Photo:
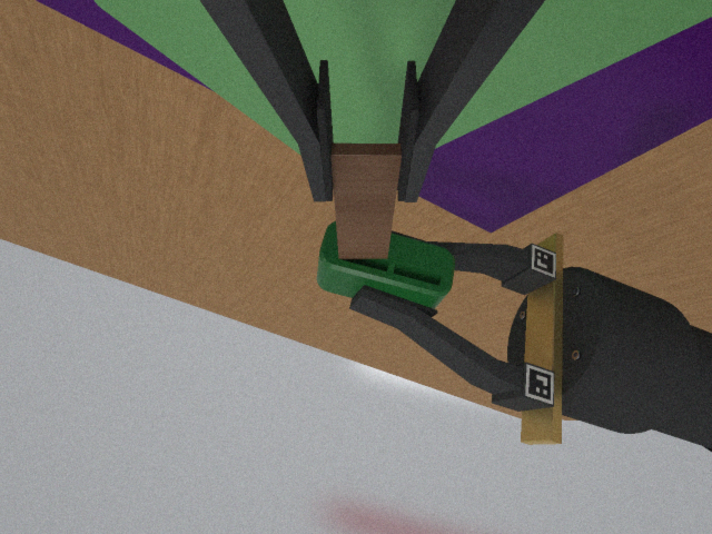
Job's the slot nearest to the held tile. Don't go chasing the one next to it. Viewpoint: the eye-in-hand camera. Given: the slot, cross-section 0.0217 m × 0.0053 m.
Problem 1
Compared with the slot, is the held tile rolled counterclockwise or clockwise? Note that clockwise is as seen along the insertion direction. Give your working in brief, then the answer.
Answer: Across its tip, its midline runs from [339, 253] to [387, 254]
Matched to the slot, that would run from [339, 249] to [386, 258]
So it's rolled about 13° counterclockwise
Answer: counterclockwise
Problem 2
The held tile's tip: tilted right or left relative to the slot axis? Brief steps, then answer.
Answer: Tip at [363, 253]
50 mm back along its center line: [365, 182]
If it were straight, that would be at [384, 185]
The difference has a component of 18.9 px left
At about 2.96 px/mm, that's 18.9 / 2.96 = 6.4 mm
Its rear end leans asin(6.4 / 50) = 7° that way, so its tip points right
Answer: right
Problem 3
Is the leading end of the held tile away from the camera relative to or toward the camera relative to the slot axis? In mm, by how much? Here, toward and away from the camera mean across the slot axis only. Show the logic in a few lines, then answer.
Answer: Tip at [363, 253], slot at [364, 260]
Gap along the axis ≈ 4.0 mm
Pushed straight in, it lands at [361, 258]
Its miss has a component of 1.6 px away from the camera
Scale that way ≈ 1.96 px/mm
Offset = 1.6 / 1.96 = 0.8 mm
Answer: 0.8 mm away
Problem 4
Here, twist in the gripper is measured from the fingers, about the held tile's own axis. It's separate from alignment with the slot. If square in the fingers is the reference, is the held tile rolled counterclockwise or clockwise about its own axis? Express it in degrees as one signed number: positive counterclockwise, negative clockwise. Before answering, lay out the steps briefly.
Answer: Across its tip, its midline runs from [339, 253] to [387, 254]
Square in the fingers, that would run from [339, 253] to [387, 254]
So it's rolled about 0°
Answer: 0
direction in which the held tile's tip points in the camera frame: [-0.01, 0.44, 0.90]
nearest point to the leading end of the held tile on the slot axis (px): [366, 256]
